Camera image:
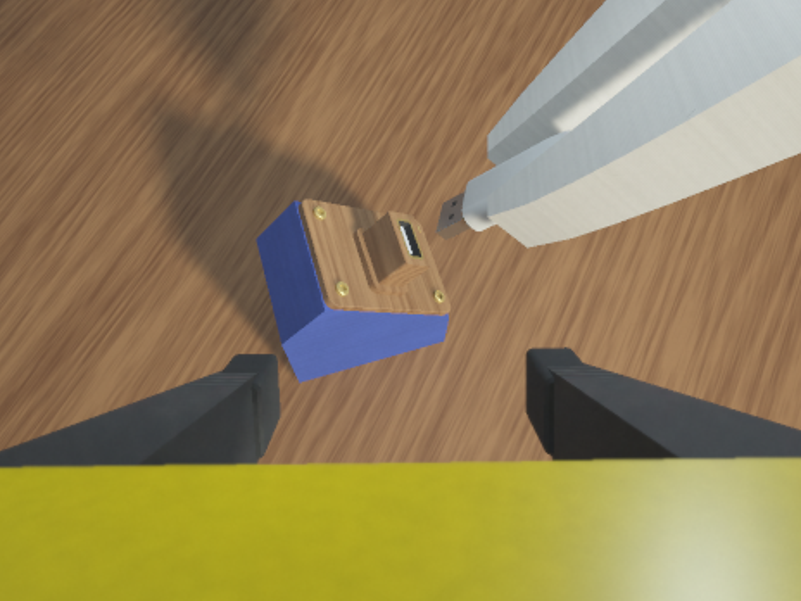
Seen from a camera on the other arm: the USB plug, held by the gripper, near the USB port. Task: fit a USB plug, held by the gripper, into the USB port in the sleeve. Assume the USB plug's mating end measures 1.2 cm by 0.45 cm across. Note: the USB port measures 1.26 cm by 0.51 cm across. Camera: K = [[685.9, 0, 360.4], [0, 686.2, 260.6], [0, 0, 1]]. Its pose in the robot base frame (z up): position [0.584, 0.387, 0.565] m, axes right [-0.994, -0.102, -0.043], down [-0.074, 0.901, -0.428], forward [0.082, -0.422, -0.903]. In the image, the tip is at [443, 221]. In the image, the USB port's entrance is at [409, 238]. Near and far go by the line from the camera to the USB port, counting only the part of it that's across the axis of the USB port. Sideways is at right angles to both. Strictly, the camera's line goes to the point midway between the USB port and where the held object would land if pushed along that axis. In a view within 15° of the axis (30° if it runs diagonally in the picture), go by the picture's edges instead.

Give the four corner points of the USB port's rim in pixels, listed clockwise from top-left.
[397, 220], [409, 222], [422, 257], [410, 255]
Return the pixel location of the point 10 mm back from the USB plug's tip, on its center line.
[468, 208]
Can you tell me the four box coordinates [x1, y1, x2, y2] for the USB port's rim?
[397, 220, 422, 257]
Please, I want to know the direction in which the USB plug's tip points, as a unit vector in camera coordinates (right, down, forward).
[-0.64, 0.33, 0.70]
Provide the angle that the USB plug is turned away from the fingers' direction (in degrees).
11
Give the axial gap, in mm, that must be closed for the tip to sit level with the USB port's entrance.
11 mm
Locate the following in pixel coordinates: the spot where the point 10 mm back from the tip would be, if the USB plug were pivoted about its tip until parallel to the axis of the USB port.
[467, 203]
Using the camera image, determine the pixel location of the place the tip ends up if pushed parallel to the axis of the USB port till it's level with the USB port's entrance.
[419, 240]
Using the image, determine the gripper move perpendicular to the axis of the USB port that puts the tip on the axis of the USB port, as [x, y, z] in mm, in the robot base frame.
[3.0, 1.2, 2.9]
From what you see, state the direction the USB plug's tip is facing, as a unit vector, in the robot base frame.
[0.67, 0.07, -0.74]
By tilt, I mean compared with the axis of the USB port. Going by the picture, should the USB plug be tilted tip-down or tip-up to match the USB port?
tip-down
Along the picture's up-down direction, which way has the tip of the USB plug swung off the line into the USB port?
Upward
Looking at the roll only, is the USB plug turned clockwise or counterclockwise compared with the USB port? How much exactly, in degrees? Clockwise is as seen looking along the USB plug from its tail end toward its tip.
30° clockwise
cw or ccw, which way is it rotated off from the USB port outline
cw
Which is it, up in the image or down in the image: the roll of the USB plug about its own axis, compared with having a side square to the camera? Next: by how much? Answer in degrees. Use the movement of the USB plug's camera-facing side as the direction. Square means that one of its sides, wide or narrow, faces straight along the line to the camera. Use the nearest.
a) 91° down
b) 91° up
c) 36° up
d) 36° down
d
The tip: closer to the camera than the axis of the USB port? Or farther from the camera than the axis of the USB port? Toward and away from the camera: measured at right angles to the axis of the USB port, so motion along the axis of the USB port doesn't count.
farther
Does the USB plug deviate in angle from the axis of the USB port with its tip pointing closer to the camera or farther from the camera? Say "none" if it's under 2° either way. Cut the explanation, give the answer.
farther
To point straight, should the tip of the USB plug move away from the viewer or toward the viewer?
toward
